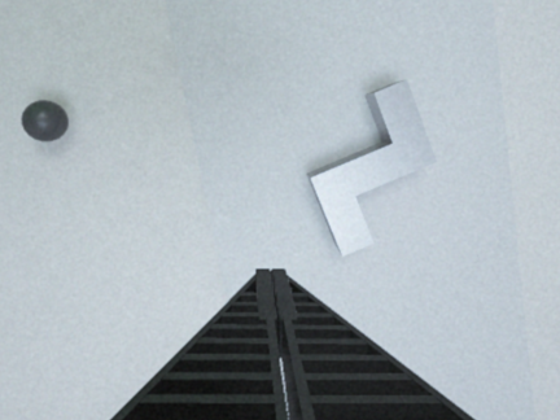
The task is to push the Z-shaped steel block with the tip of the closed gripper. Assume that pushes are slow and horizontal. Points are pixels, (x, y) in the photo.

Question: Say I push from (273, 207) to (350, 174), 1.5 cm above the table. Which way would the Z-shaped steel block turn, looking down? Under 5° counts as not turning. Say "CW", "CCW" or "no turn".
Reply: no turn
